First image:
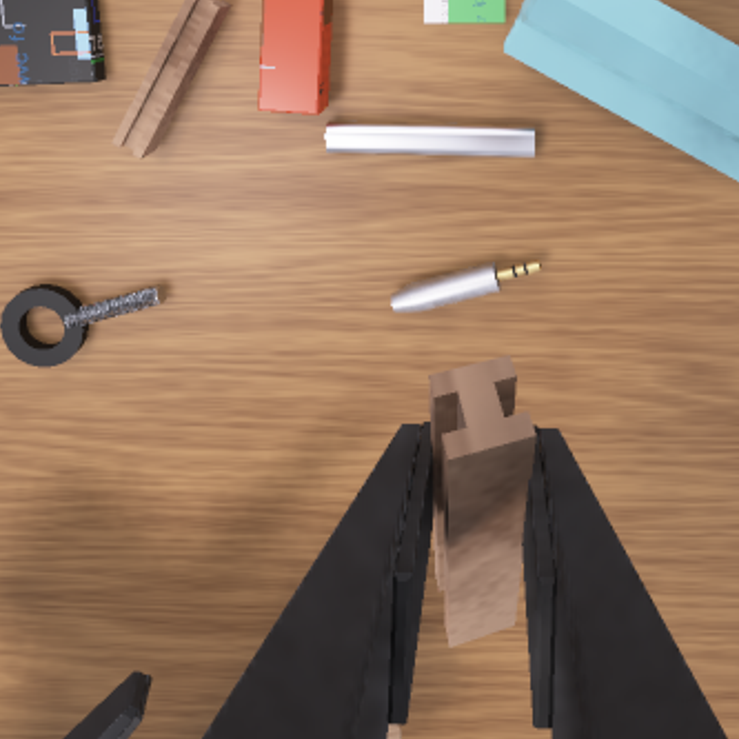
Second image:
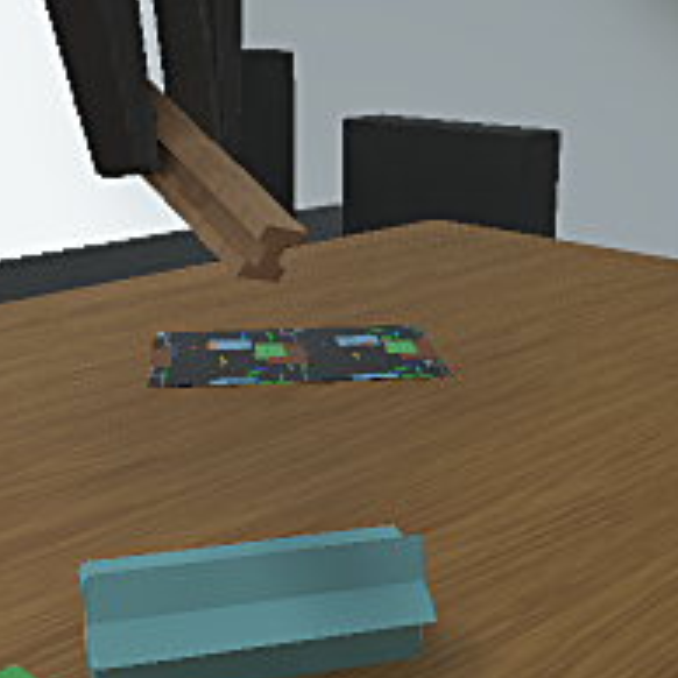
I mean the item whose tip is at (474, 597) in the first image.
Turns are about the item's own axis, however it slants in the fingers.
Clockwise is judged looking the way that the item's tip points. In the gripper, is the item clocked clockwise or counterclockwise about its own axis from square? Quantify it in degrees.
Counterclockwise, 17 degrees
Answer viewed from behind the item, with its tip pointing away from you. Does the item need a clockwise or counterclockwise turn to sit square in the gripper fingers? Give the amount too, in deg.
Clockwise, 17 degrees
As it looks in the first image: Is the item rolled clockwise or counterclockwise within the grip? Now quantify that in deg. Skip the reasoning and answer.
Counterclockwise, 17 degrees
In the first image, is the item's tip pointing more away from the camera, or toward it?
Away
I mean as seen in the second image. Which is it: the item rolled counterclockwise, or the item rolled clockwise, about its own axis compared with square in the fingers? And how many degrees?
Clockwise, 17 degrees
